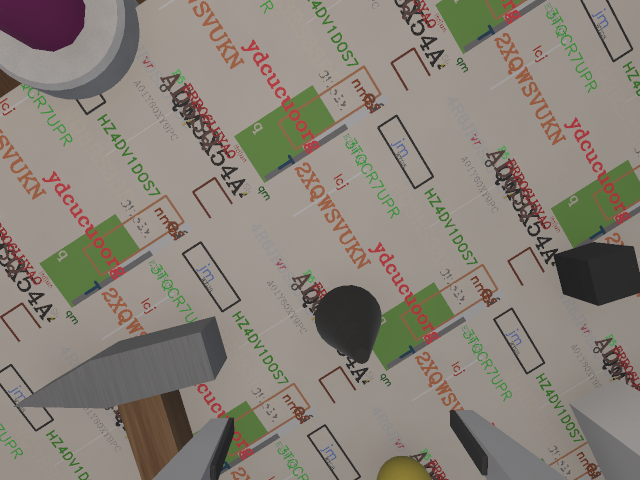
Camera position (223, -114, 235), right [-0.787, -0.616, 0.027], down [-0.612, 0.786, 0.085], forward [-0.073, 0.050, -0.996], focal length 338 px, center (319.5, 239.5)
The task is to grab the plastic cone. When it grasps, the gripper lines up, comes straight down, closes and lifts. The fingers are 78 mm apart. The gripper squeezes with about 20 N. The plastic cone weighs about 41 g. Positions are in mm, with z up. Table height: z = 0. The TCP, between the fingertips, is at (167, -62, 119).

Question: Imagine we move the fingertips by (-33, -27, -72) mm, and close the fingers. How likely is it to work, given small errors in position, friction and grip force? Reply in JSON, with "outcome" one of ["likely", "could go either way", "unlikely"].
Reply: {"outcome": "could go either way"}

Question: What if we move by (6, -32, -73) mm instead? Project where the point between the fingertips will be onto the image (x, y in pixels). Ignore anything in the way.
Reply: (358, 292)

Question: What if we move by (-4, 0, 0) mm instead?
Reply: (352, 427)
